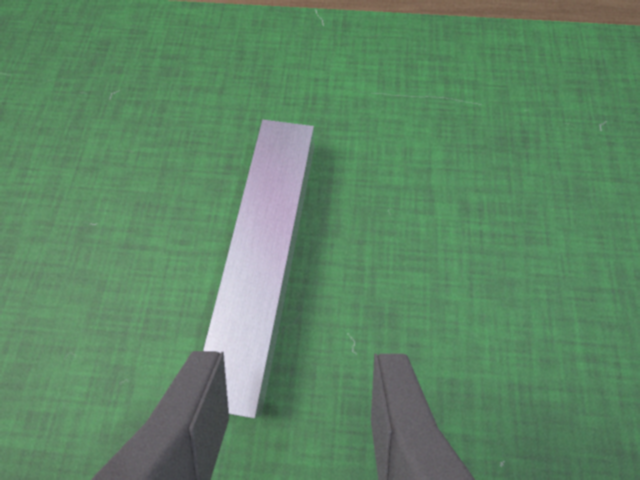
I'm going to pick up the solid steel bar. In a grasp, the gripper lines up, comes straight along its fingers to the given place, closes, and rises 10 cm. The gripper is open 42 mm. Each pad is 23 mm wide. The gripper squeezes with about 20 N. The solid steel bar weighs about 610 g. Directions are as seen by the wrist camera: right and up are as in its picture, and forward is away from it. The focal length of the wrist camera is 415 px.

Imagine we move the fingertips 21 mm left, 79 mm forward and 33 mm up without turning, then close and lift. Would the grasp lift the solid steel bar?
Yes

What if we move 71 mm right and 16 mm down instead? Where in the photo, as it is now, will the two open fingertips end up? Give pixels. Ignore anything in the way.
(471, 442) and (618, 444)

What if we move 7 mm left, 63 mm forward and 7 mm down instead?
(242, 351) and (337, 352)

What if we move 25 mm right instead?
(314, 385) and (460, 387)

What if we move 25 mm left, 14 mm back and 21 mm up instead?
(117, 322) and (281, 324)
